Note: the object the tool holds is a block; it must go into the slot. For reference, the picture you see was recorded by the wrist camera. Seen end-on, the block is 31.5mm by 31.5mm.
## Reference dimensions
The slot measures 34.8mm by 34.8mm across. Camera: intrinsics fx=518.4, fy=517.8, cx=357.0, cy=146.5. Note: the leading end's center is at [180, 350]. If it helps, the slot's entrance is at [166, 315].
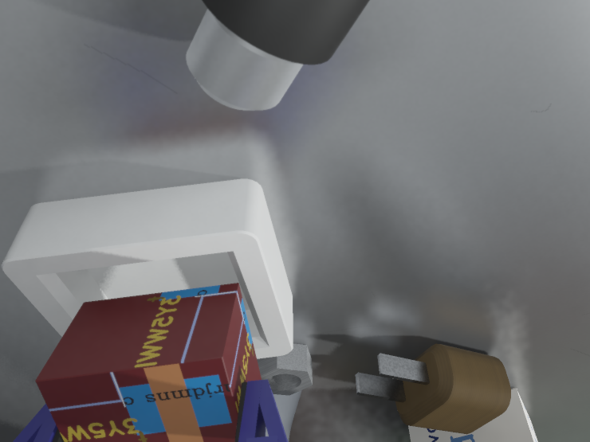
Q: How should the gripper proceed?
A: Swing the block's back end 6.6° to the right and 16.8° further from the camera, pivoting on its leading end. Shift the block 4.2 mm to the left and 1.8 mm nearer to the camera. Then push it straight in.
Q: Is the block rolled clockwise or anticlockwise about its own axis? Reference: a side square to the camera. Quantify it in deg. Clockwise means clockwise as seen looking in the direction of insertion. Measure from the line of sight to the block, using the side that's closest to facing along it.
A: 26.5° anticlockwise
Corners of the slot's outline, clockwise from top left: [50, 279], [225, 258], [259, 344], [117, 362]
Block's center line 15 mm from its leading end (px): [160, 409]
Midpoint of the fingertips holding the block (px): [162, 396]
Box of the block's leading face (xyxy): [84, 282, 265, 411]
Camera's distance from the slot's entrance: 12.8 cm
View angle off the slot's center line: 59.2°
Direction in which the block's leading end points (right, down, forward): [-0.07, -0.39, 0.92]
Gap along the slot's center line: 6.9 mm
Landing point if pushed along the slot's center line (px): [184, 321]
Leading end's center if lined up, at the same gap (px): [160, 344]
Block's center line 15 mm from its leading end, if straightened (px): [167, 423]
